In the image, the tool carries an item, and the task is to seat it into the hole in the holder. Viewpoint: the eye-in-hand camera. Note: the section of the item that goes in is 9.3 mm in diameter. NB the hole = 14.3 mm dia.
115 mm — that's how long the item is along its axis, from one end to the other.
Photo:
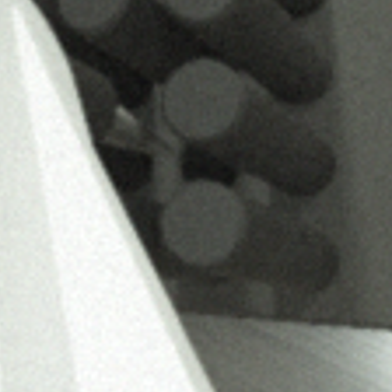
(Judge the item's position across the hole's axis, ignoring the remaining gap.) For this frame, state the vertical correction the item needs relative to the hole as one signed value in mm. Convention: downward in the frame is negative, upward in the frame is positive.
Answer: +1.4 mm
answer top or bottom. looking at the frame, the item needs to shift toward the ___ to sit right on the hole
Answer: top
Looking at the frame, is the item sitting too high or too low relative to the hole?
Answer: Too low
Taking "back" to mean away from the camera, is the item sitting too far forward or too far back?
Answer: too far forward
